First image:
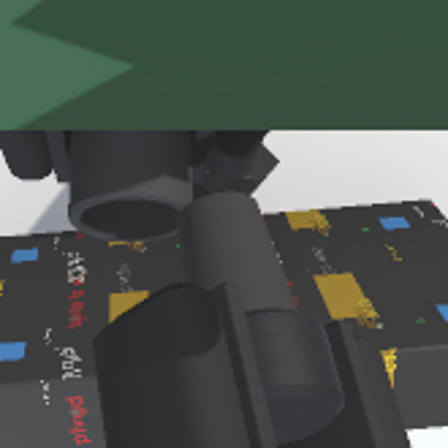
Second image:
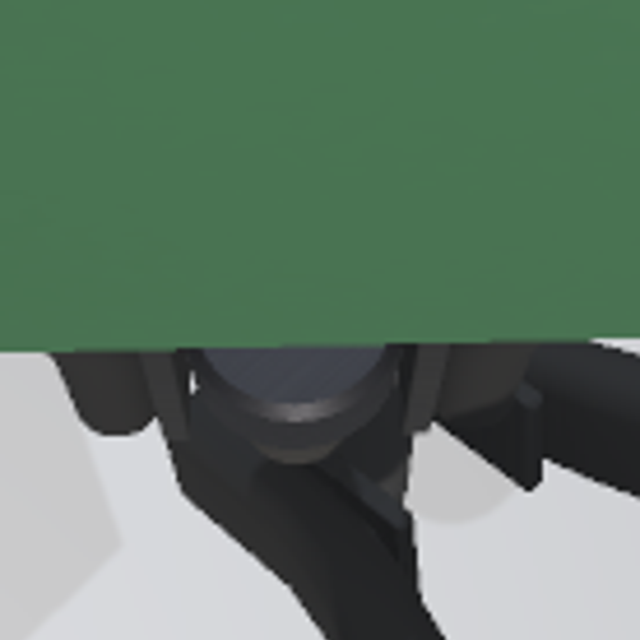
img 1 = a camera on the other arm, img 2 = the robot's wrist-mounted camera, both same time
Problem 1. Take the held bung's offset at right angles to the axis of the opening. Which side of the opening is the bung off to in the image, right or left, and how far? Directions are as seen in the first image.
Right, 10.8 mm
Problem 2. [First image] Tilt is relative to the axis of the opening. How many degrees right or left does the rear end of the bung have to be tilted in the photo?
9° left.
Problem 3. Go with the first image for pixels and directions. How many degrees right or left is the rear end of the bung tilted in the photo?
9° right.
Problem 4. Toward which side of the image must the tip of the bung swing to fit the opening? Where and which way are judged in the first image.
Right
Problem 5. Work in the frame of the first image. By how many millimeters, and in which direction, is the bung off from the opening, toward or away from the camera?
3.8 mm toward the camera
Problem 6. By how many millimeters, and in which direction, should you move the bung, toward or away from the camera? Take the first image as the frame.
3.8 mm away from the camera
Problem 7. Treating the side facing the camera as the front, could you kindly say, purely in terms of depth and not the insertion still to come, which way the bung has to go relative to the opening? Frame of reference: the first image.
Toward the back
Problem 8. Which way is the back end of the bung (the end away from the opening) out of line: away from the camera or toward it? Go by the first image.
Toward it
